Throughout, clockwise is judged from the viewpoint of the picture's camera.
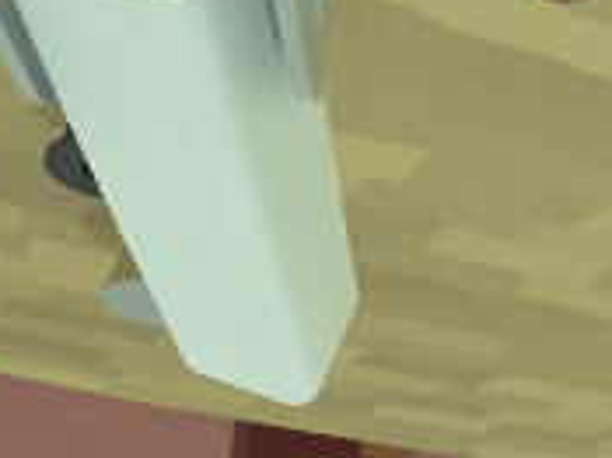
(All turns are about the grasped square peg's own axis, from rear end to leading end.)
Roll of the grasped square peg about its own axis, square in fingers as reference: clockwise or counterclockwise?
clockwise

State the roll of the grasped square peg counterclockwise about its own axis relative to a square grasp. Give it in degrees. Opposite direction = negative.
-19
